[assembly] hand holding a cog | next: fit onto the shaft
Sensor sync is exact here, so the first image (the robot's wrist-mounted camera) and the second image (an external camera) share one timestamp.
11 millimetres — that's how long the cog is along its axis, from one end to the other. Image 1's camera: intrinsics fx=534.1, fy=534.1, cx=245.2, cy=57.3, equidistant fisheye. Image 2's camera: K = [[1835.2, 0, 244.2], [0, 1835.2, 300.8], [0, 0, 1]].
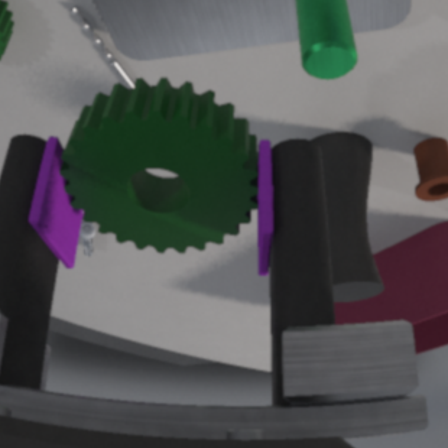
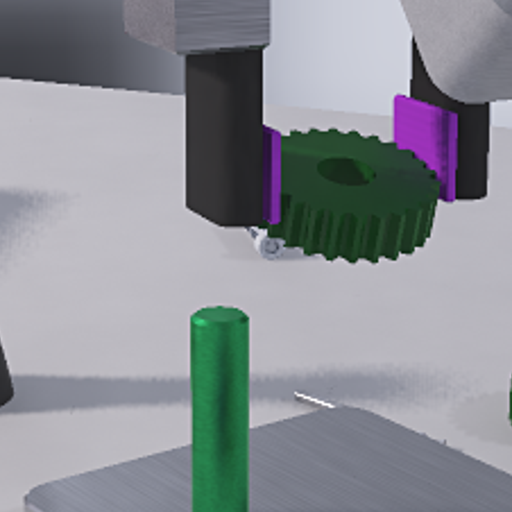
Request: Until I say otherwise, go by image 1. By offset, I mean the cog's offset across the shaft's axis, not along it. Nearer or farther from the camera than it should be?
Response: farther
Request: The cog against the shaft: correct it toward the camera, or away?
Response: toward the camera
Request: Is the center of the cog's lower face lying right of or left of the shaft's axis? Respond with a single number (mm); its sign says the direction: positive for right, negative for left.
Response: -34
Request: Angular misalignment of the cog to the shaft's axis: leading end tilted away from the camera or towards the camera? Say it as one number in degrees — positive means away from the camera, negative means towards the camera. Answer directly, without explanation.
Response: 16
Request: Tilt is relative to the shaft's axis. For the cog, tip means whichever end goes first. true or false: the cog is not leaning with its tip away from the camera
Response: false
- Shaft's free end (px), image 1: (330,64)
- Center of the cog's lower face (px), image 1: (164,155)
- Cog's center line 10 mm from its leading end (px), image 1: (158,190)
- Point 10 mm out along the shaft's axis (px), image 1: (335,102)
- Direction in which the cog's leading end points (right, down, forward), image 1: [0.01, -0.52, 0.85]
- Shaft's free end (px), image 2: (219,313)
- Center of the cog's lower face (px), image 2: (338,215)
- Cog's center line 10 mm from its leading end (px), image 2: (345,173)
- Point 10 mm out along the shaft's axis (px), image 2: (219,265)
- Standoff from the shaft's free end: 13 mm
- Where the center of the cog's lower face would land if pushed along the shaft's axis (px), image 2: (337,275)
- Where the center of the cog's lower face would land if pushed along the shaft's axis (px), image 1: (170,105)
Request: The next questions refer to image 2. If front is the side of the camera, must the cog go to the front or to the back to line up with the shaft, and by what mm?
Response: To the front, 28 mm.
